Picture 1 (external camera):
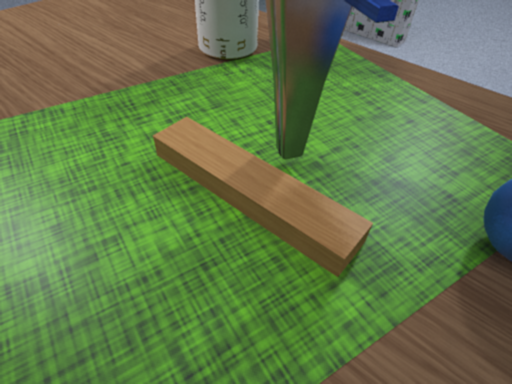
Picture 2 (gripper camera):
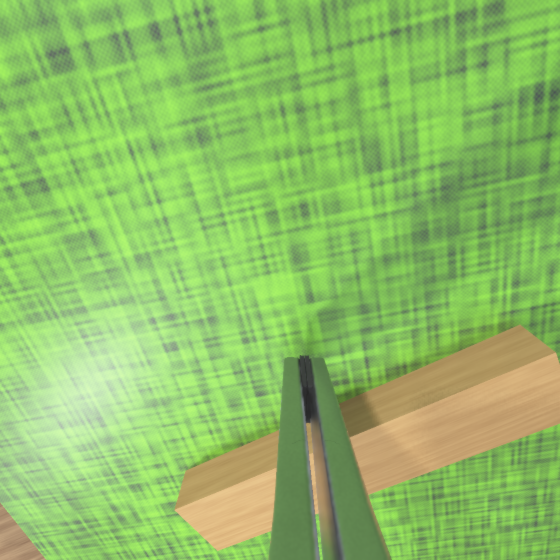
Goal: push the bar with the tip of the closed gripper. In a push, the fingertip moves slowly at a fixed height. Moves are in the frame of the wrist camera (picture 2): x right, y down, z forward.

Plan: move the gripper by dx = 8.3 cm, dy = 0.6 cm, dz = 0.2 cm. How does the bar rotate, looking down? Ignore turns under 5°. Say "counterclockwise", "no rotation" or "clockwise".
clockwise

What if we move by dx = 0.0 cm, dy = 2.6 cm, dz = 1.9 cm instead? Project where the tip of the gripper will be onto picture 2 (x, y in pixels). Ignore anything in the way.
(300, 419)

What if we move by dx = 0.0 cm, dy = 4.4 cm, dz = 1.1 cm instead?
(301, 470)

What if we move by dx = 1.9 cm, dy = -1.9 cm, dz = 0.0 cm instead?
(351, 322)

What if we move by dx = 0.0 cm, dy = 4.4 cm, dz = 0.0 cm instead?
(303, 486)

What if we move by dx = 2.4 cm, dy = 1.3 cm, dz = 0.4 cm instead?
(362, 402)

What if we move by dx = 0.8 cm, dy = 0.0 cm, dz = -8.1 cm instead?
(394, 521)
